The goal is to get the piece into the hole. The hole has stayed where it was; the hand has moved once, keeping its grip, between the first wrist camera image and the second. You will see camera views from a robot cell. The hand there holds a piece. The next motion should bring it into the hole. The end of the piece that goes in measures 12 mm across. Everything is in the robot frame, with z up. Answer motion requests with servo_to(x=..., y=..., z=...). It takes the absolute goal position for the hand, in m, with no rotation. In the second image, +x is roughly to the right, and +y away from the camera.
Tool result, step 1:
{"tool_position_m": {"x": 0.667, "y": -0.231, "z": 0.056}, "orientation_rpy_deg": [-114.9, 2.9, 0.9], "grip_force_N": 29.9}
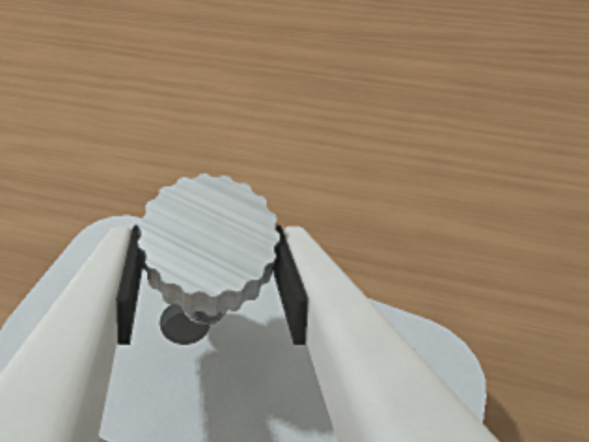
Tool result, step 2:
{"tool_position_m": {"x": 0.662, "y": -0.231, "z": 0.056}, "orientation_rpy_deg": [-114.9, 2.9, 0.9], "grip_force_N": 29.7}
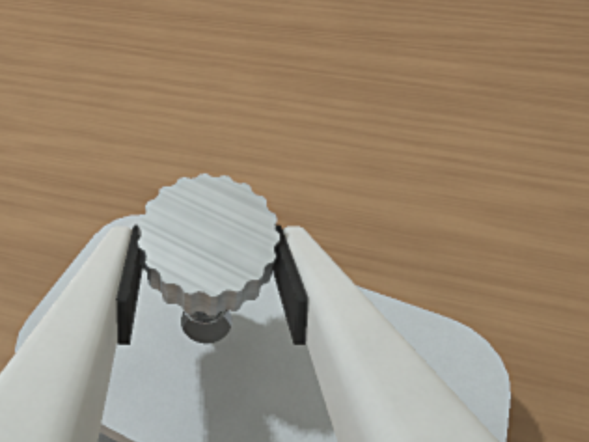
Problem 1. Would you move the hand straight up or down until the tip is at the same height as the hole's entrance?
servo_to(x=0.662, y=-0.231, z=0.046)
